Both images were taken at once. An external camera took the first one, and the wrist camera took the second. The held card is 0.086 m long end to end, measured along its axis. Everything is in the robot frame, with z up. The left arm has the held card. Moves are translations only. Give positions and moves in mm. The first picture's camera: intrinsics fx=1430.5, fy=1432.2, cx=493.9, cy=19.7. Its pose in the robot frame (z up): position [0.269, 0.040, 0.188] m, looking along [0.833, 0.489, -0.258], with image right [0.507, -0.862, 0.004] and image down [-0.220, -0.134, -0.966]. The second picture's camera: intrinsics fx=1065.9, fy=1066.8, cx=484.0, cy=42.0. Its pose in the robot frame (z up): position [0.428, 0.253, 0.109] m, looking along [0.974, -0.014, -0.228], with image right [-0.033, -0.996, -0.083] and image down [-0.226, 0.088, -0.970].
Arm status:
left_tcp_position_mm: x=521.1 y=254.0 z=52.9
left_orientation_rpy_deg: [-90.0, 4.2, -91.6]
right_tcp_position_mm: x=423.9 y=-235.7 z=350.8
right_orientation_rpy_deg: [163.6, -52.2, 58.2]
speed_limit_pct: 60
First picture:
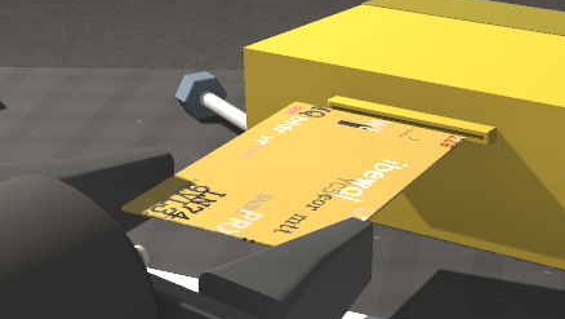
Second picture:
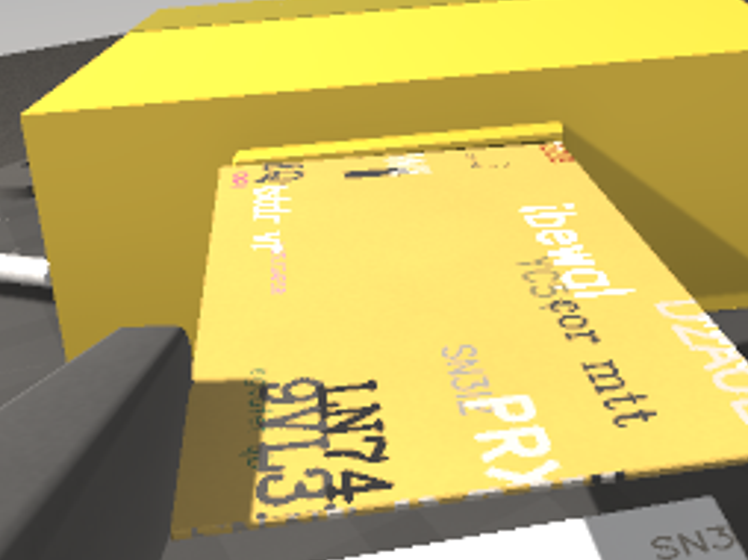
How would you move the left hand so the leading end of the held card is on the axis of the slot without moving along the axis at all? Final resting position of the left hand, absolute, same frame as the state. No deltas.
x=521.1 y=254.3 z=48.1
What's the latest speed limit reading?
60%
